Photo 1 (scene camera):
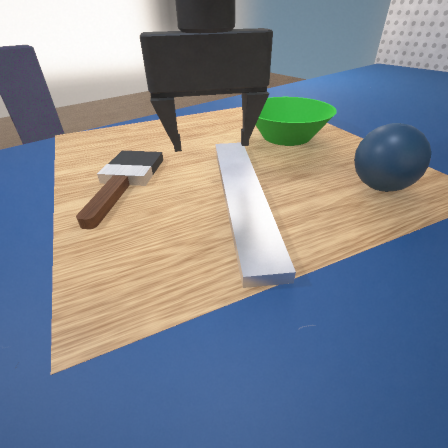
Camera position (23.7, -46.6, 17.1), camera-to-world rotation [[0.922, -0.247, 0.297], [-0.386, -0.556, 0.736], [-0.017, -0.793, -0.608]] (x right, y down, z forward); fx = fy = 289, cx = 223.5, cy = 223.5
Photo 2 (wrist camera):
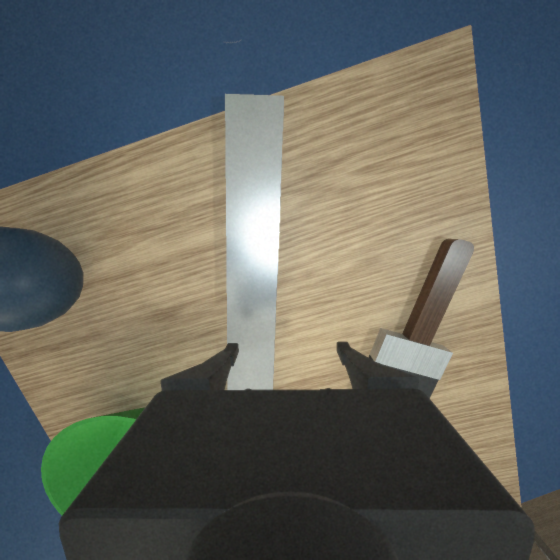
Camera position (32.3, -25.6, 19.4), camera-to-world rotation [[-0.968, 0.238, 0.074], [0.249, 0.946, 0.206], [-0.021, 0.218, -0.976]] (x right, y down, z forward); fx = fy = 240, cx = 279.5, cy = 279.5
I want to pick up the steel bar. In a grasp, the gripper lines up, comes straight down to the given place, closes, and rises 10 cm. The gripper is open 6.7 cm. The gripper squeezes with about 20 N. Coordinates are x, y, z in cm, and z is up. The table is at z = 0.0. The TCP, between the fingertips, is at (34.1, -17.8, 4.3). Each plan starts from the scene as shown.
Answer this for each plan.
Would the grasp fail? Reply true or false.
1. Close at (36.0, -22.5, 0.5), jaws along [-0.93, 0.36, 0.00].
false
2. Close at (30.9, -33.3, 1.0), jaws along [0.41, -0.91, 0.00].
true
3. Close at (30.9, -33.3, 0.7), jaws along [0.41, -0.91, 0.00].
true
